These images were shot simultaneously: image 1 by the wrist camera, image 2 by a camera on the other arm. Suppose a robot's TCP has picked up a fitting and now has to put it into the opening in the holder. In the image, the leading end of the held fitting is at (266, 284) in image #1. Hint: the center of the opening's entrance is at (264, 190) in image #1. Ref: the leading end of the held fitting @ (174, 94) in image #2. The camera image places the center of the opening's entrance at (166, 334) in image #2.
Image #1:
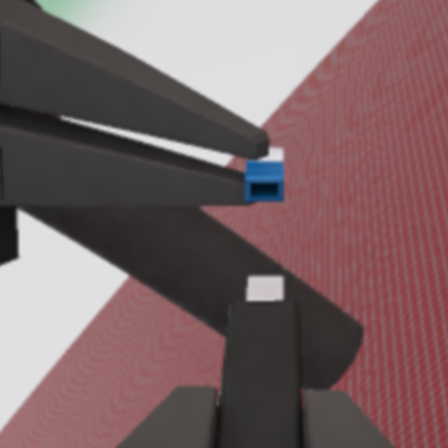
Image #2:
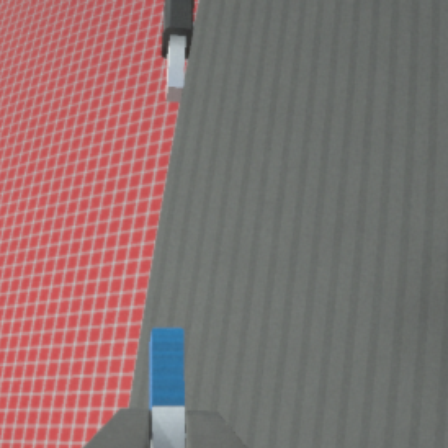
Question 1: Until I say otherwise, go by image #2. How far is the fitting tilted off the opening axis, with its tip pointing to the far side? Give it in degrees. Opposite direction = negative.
+1
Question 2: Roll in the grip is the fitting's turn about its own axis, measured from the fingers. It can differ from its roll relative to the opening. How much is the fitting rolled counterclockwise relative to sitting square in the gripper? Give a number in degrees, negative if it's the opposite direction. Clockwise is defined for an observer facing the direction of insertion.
+3
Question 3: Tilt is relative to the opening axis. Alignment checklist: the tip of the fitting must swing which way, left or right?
right
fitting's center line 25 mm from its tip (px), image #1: (263, 341)
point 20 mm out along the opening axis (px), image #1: (264, 214)
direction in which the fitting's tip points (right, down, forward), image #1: [-0.04, -0.52, 0.86]
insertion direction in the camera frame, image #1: [-0.06, -0.49, 0.87]
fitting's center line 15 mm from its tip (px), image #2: (176, 43)
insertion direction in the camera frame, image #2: [0.02, 0.98, -0.20]
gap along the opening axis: 58.6 mm
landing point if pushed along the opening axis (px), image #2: (175, 335)
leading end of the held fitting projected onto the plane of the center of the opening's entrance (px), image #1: (265, 197)
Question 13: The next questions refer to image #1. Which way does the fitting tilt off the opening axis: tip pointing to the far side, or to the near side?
near side
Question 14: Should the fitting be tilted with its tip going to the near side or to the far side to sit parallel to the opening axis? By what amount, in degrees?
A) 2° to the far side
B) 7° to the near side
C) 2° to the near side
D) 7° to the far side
A
